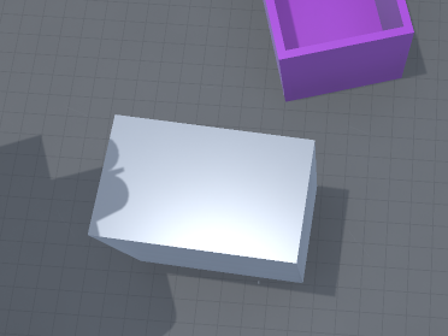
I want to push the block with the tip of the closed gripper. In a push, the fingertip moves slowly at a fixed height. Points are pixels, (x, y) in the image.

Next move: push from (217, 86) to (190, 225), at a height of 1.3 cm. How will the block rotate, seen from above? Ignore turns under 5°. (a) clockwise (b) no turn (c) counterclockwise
c
